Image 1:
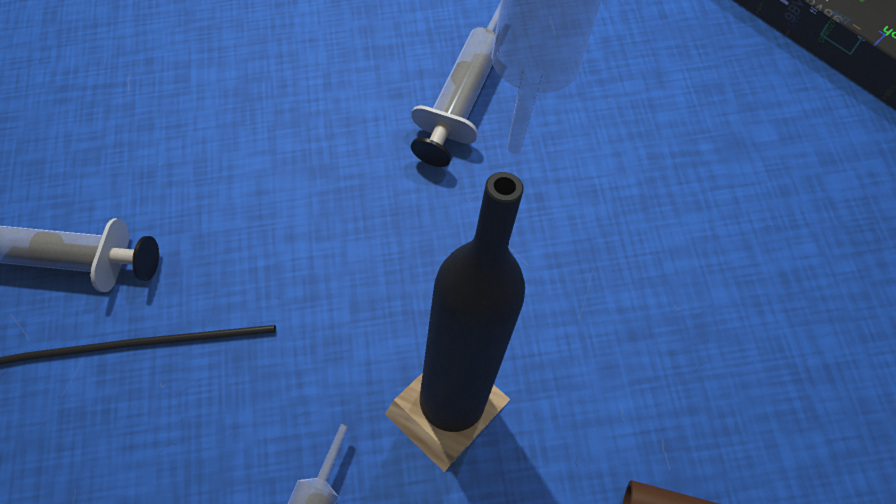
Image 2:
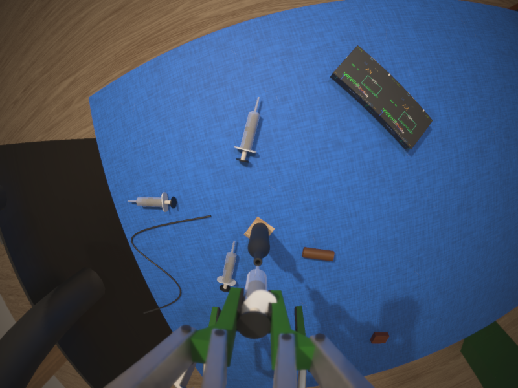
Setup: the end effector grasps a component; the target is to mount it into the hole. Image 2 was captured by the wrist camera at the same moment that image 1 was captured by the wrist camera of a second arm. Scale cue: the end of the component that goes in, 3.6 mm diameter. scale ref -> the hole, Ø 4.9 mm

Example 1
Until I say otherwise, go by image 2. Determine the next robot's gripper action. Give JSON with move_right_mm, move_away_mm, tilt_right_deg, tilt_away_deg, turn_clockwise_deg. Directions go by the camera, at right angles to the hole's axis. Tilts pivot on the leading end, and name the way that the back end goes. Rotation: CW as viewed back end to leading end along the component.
{"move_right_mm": 0.0, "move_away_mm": 0.0, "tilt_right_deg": 0, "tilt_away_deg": 0, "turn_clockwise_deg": 0}
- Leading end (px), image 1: (514, 147)
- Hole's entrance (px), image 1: (504, 186)
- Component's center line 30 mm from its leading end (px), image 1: (543, 27)
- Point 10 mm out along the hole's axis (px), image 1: (512, 155)
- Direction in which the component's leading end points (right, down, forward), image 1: [-0.08, 0.52, 0.85]
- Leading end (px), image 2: (257, 267)
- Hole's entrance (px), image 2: (257, 262)
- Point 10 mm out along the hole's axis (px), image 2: (257, 266)
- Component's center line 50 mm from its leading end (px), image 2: (255, 293)
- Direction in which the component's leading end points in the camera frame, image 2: [0.02, -0.07, 1.00]
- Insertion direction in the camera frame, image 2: [0.02, -0.07, 1.00]
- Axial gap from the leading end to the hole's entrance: 12.5 mm
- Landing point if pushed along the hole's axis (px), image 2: (257, 262)
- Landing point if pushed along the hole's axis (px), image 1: (504, 186)
